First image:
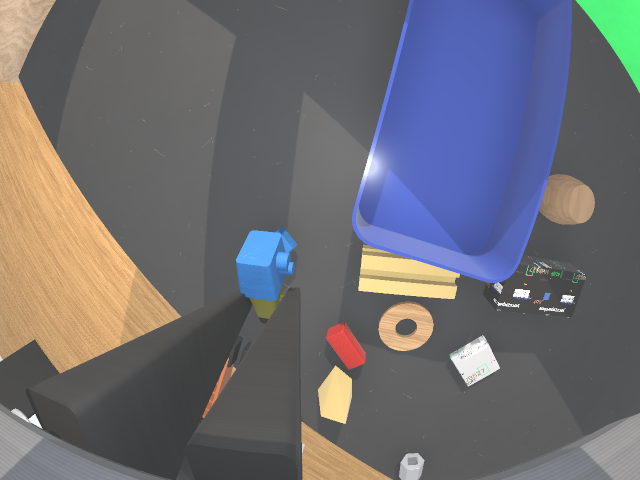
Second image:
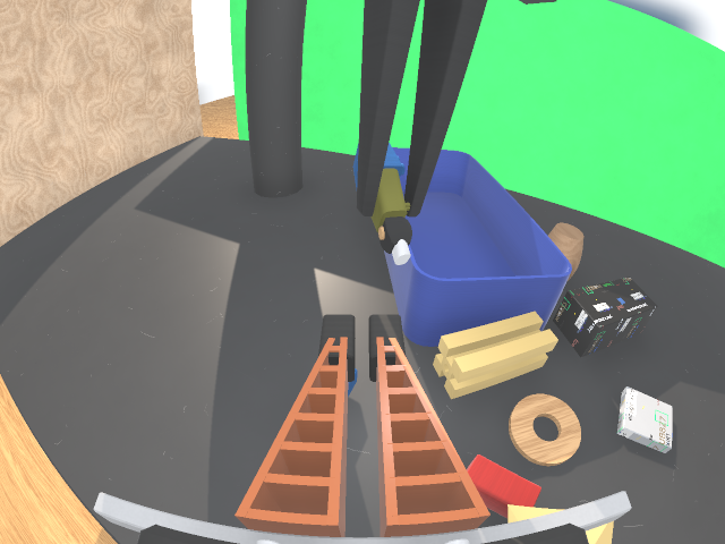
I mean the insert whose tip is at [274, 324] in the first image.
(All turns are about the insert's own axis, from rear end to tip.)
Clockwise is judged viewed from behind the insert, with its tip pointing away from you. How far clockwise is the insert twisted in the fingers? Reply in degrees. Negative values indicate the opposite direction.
8.9
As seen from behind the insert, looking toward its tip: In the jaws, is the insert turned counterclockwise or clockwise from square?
Clockwise
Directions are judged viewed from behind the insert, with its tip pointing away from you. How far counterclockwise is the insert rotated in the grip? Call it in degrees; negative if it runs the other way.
-8.9
